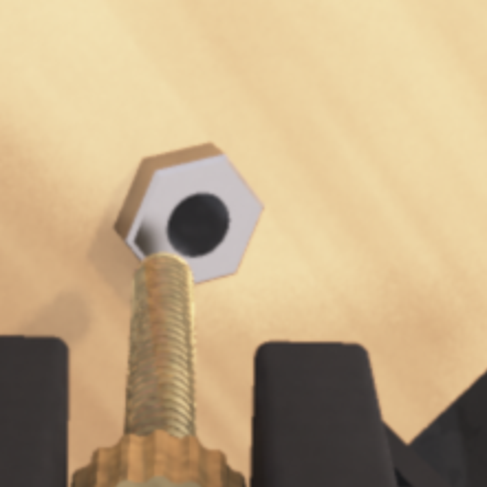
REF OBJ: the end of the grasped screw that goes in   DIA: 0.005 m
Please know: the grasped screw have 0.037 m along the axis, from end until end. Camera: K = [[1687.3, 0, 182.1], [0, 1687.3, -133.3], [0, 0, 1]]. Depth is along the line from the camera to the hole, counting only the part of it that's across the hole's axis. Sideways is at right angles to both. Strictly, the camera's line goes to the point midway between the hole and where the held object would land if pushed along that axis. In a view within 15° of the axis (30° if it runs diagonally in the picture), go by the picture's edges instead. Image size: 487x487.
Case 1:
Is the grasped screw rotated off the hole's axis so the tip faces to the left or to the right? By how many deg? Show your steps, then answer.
Tip at (163, 279)
20 mm back along its center line: (160, 414)
If it were straight, that would be at (267, 393)
The difference has a component of 91.2 px to the left
At about 14.88 px/mm, that's 91.2 / 14.88 = 6.1 mm
Its tail end leans asin(6.1 / 20) = 18° that way, so its tip points to the right
Final answer: Right, 18 degrees
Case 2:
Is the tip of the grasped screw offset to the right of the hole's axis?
No
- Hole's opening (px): (198, 225)
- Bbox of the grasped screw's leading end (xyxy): [133, 251, 193, 306]
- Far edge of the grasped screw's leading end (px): (181, 301)
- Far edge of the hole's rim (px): (218, 246)
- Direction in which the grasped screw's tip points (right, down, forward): [0.00, -0.22, 0.97]
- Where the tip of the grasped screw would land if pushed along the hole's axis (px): (150, 264)
